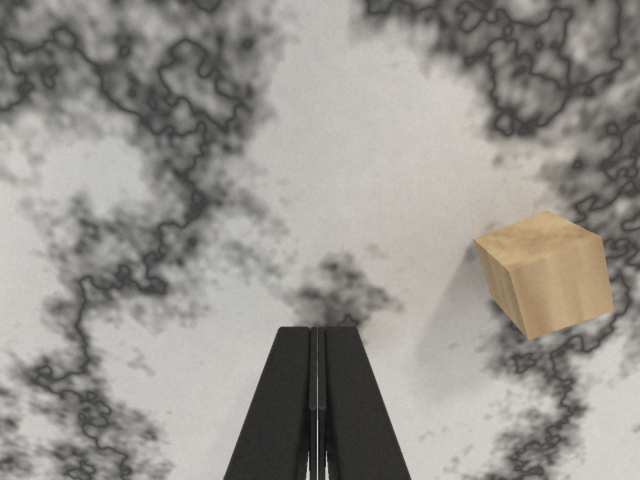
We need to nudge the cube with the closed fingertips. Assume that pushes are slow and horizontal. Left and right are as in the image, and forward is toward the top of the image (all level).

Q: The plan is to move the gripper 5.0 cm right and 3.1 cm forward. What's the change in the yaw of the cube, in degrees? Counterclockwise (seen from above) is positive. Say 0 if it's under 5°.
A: -24
